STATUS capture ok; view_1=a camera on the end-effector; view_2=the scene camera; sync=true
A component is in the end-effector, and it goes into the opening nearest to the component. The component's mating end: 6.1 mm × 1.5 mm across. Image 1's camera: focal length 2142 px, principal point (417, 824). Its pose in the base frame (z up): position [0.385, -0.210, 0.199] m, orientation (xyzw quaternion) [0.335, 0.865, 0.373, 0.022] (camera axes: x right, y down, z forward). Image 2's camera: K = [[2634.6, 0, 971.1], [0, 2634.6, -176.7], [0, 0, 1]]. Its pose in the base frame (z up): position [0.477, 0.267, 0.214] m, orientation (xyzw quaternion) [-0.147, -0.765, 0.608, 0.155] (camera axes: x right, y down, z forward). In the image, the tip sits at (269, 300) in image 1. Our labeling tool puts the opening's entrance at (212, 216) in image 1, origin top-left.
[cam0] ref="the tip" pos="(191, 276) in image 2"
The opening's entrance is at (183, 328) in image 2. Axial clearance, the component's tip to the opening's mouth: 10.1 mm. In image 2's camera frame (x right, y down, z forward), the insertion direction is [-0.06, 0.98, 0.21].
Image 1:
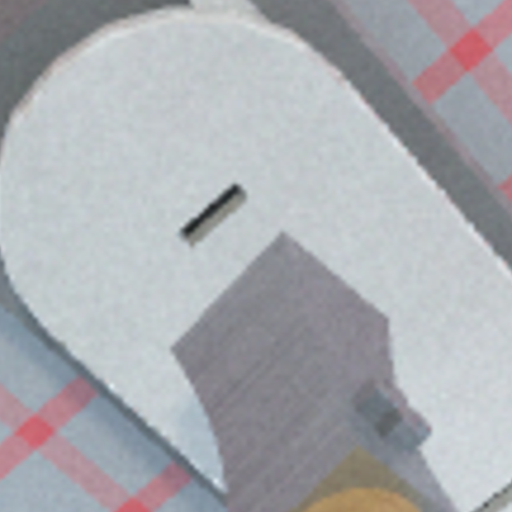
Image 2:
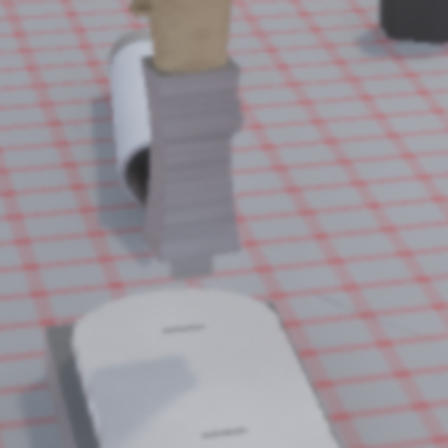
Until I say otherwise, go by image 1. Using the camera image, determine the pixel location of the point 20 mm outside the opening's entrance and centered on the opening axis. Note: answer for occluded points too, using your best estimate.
(251, 340)
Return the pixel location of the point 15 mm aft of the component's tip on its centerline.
(301, 399)
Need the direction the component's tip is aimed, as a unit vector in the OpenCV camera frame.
[-0.21, -0.65, 0.73]
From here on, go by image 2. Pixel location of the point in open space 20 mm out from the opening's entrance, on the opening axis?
(183, 209)
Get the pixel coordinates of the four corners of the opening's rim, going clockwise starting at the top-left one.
(162, 328), (203, 324), (205, 328), (163, 333)
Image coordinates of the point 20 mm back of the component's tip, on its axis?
(191, 155)
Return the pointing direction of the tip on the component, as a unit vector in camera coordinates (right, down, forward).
[-0.05, 0.98, 0.20]
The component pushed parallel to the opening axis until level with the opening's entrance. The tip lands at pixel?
(192, 337)
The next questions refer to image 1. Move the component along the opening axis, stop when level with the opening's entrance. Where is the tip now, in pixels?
(249, 240)
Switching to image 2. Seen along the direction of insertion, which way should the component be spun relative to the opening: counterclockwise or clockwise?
It should be spun clockwise.
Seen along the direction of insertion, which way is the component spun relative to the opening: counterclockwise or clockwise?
It's spun counterclockwise.
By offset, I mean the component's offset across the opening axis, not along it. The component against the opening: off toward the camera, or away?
toward the camera
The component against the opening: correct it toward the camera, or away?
away
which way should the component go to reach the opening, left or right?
left
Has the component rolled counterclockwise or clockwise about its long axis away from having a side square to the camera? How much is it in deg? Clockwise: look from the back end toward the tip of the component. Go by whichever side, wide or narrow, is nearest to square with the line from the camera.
Unclear from this view: probably between 6° counterclockwise and 42° counterclockwise. I'd look again from closer, or from another side.
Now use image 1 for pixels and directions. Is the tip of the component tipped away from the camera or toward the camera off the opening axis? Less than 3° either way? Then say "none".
none
